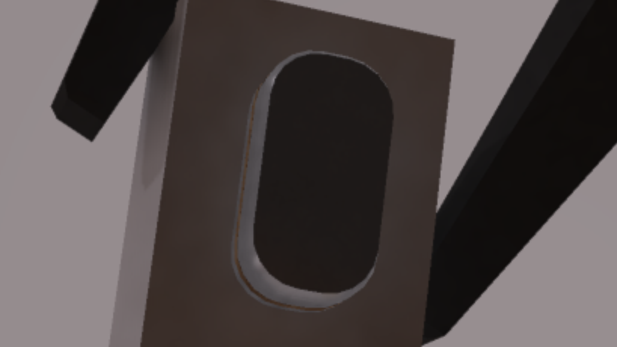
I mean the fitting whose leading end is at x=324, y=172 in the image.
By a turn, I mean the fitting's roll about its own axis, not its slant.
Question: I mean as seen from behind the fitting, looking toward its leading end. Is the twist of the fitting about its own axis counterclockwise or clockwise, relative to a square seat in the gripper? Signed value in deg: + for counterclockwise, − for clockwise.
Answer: -24
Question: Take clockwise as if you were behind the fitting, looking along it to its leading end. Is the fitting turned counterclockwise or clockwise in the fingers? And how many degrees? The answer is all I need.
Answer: clockwise, 24°
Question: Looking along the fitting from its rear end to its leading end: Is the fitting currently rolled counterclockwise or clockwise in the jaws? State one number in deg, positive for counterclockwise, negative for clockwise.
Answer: -24
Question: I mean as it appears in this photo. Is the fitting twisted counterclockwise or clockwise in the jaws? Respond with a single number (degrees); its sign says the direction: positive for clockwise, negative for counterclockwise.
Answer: -24
